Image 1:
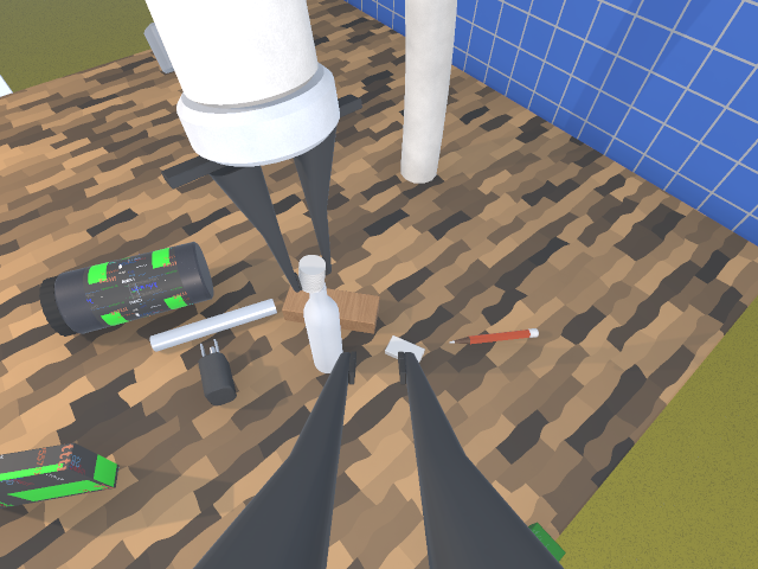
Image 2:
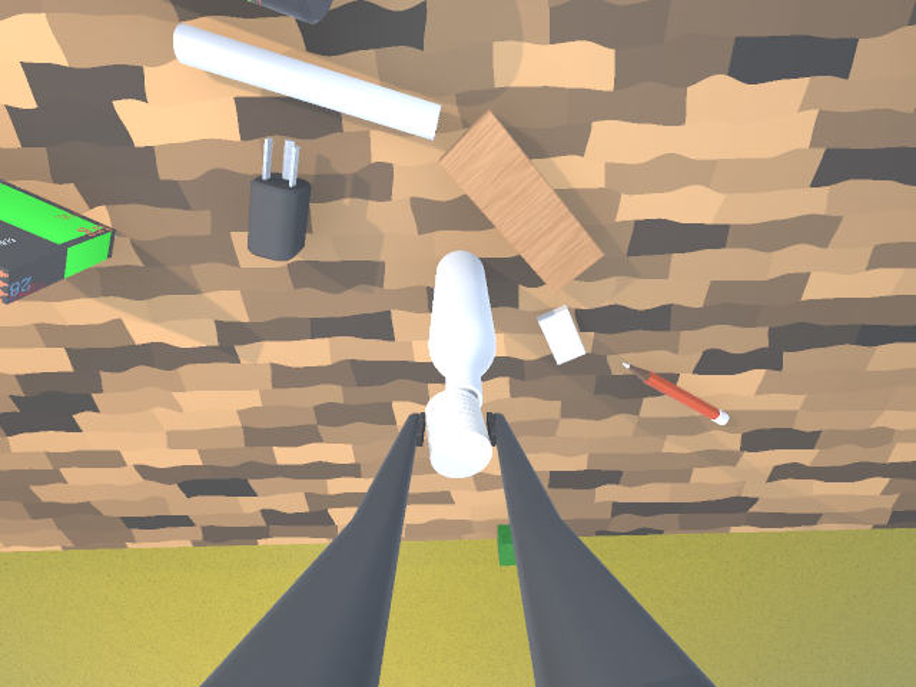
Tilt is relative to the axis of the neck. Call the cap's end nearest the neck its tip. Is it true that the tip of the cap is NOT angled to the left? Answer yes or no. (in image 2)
no

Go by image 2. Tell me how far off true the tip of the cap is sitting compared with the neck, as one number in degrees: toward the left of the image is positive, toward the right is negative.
8°

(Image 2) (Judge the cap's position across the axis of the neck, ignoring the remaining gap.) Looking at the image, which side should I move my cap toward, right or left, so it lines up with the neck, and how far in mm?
Right, 4.0 mm

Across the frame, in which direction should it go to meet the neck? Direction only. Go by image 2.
right

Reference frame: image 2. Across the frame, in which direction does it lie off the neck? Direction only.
left
